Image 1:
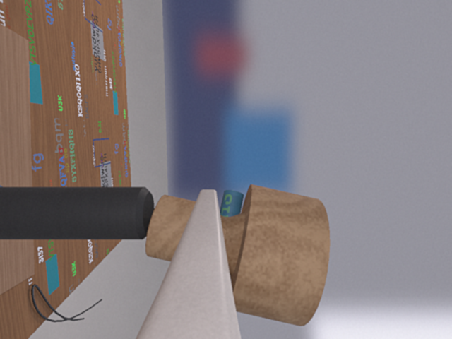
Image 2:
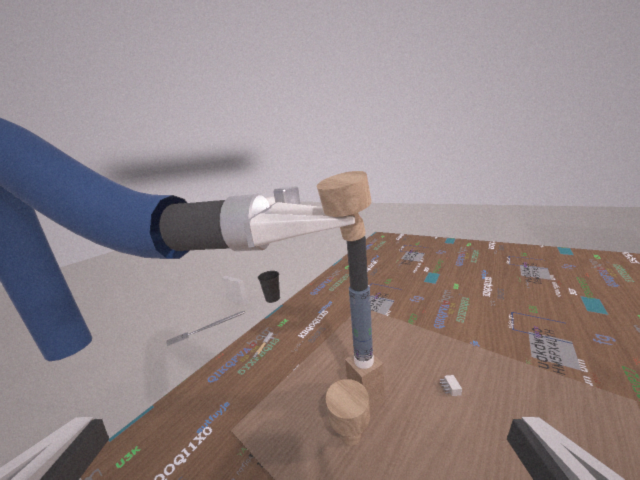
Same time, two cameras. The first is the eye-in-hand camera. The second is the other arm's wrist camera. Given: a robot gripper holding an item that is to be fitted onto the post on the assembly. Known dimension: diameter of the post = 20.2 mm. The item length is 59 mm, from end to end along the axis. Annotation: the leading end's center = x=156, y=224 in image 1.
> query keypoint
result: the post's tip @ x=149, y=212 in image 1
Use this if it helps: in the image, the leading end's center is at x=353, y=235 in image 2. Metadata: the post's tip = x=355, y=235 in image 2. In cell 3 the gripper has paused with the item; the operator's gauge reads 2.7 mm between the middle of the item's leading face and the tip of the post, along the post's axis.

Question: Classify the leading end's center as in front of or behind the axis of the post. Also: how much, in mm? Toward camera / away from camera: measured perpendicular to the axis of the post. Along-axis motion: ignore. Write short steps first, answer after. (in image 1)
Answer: Image 1: leading end at x=156, y=224, post at x=149, y=212
Image 2: leading end at x=353, y=235, post at x=355, y=235
Let g be the gap along the axis, d the offset away from image 1's camera, and s the offset downward in image 1
s ≈ 4.5 mm
In image 1 it looks 3.1 mm out along the axis: 0.96 g + 0.27 d - 0.01 s = 3.1
In image 2 it looks -1.9 mm across the axis (right is positive): 0.7 d - 0.71 s = -1.9
Solving: g = 2.8 mm, d = 1.8 mm
Answer: 1.8 mm behind
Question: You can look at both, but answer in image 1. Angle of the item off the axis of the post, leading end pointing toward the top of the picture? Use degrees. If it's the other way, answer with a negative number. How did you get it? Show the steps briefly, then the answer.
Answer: Leading end at x=156, y=224
50 mm back along its center line: x=282, y=252
If it were straight, that would be at x=284, y=224
The difference has a component of 28.3 px toward the bottom of the picture
At about 2.64 px/mm, that's 28.3 / 2.64 = 10.7 mm
Its tail end leans asin(10.7 / 50) = 12° that way, so its leading end points toward the top of the picture
Answer: +12
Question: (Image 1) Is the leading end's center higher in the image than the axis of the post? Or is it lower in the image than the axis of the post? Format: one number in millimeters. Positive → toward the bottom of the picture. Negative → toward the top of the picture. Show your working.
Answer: Leading end at x=156, y=224, post at x=149, y=212
Gap along the axis ≈ 2.7 mm
Pushed straight on, it lands at x=149, y=224
Its miss has a component of 11.8 px toward the bottom of the picture
Scale that way ≈ 2.62 px/mm
Offset = 11.8 / 2.62 = 4.5 mm
Answer: +4.5
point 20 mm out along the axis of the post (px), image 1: x=200, y=212
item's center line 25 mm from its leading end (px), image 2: x=348, y=212
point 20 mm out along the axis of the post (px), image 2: x=354, y=217
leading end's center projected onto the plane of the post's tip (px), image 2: x=354, y=237
